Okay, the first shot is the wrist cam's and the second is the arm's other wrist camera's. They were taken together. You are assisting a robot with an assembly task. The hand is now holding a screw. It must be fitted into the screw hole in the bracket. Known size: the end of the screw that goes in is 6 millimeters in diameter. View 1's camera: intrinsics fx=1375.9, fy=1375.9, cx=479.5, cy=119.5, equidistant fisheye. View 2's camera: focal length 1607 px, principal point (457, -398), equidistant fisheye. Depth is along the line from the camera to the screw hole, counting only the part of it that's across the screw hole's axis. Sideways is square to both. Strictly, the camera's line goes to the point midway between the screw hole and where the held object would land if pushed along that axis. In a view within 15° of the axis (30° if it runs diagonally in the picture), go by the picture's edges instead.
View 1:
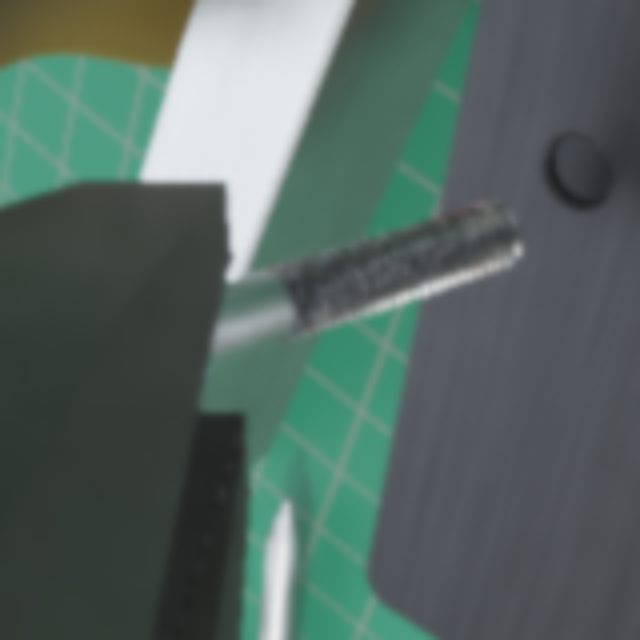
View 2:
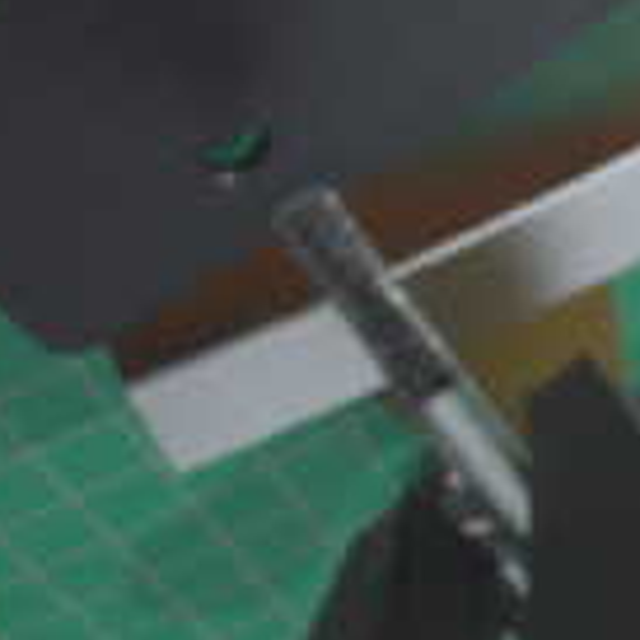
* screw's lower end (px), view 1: (500, 232)
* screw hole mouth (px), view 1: (576, 172)
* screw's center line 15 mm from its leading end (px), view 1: (358, 278)
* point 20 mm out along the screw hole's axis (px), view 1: (452, 247)
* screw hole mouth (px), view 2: (232, 151)
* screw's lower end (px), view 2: (302, 207)
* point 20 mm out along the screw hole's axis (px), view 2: (305, 297)
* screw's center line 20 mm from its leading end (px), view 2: (425, 377)
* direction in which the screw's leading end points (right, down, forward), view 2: [-0.56, -0.53, 0.63]
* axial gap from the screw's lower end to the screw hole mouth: 9.7 mm
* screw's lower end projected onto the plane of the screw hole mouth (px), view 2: (267, 140)
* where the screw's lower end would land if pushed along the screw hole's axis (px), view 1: (557, 196)
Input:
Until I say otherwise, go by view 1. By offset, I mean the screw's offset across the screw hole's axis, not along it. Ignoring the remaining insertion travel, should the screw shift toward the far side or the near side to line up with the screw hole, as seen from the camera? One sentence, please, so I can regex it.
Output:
It should shift toward the near side.
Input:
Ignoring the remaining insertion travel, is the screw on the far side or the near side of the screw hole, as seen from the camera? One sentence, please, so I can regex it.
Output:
It is on the far side.
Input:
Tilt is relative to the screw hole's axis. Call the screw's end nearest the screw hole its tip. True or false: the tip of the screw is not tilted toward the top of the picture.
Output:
True
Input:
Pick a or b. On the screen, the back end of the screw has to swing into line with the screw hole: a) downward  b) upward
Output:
a
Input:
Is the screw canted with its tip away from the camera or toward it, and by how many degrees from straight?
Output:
Tip toward the camera, 14°
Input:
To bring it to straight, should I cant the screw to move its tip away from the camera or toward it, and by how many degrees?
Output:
Tip away from the camera, 14°
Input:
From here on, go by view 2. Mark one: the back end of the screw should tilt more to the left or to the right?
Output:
left
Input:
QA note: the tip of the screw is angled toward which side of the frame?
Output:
Left
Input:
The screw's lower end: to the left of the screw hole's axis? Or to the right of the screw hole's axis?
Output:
right
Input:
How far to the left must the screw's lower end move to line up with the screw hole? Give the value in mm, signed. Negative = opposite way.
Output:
+3.4
